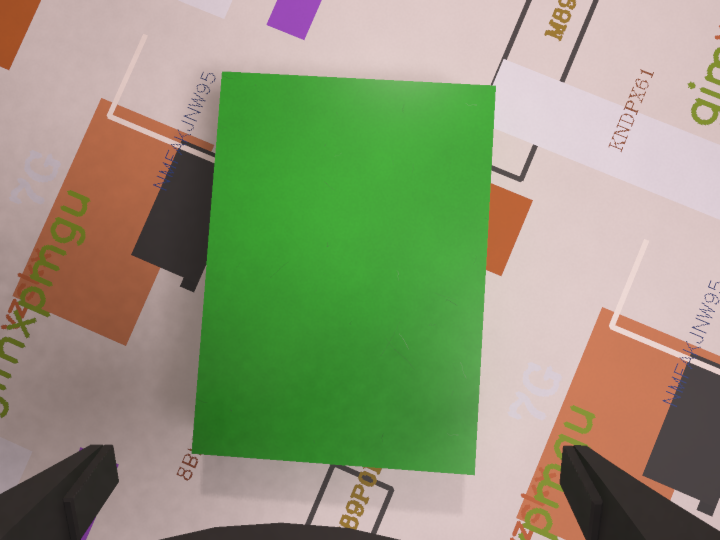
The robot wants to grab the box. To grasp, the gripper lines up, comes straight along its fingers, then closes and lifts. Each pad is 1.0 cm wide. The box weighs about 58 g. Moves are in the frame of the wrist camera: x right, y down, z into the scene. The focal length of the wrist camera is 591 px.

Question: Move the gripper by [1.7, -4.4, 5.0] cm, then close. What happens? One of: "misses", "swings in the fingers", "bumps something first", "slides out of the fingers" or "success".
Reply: bumps something first

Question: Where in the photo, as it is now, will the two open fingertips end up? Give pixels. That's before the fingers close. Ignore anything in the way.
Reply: [237, 270] and [560, 267]

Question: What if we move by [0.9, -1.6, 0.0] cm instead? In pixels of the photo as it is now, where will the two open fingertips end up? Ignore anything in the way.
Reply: [154, 392] and [598, 392]

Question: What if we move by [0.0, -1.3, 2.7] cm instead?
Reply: [157, 384] and [526, 384]

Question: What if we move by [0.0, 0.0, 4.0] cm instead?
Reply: [173, 418] and [513, 418]

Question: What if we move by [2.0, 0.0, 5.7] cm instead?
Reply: [249, 405] and [561, 405]

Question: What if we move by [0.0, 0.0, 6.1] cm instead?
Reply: [193, 402] and [496, 402]

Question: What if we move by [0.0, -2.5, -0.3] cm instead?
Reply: [111, 353] and [565, 351]

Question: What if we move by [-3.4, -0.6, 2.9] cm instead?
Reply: [38, 407] and [400, 407]
